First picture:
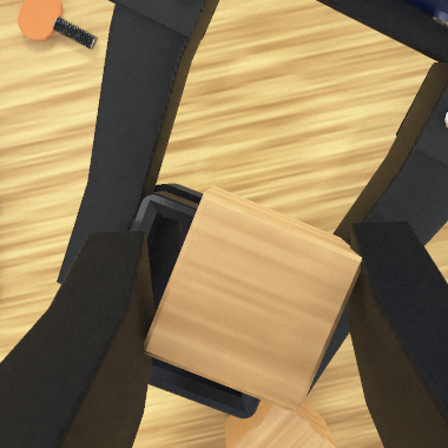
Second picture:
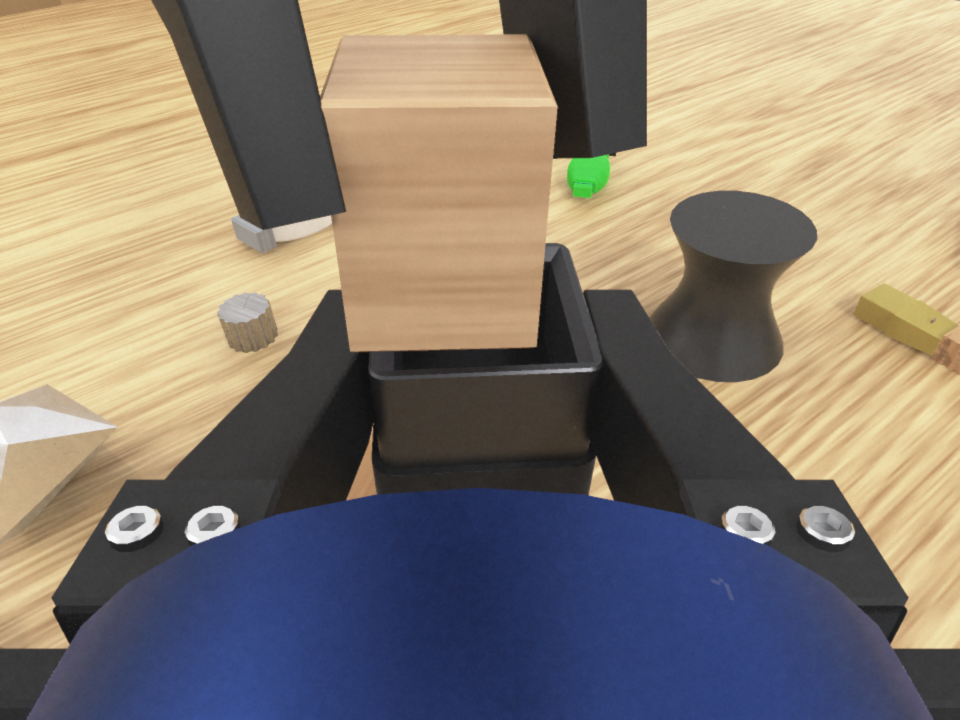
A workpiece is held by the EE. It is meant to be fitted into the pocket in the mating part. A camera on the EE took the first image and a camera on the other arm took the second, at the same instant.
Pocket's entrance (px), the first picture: (199, 308)
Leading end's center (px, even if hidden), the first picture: (250, 273)
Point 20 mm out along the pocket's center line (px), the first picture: (194, 326)
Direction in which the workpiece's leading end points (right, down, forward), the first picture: [0.00, -0.15, 0.99]
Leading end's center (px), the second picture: (442, 299)
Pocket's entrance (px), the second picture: (480, 301)
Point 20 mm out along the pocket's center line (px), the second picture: (481, 195)
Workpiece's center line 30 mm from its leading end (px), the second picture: (437, 96)
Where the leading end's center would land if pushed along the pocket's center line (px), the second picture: (444, 344)
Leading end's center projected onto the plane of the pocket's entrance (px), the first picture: (249, 268)

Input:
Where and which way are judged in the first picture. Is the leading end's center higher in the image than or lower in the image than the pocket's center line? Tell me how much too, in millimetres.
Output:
Higher, 7.9 mm

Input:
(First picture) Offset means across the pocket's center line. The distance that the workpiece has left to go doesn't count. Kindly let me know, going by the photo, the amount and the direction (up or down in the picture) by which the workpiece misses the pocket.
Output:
Up, 7.9 mm

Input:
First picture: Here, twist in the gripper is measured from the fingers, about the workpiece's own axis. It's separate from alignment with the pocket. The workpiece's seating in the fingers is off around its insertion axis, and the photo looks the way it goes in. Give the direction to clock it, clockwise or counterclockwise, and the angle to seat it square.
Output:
counterclockwise, 24.3°

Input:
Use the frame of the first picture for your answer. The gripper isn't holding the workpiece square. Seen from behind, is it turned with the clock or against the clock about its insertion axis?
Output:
It's turned with the clock.

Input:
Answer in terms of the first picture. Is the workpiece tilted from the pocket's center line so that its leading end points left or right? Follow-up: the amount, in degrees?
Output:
Right, 0.8°

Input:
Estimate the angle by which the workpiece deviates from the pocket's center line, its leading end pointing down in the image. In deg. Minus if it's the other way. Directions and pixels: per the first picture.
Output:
-1.3

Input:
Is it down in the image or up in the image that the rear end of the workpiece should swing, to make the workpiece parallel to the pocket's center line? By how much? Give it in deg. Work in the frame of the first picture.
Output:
Up, 1.3°

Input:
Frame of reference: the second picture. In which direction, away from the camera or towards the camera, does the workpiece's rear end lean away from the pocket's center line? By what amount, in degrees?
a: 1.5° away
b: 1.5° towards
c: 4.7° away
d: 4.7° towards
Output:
a

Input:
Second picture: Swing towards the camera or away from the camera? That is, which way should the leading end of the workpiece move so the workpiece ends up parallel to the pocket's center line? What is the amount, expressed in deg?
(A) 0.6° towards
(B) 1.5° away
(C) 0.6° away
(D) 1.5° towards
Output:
B
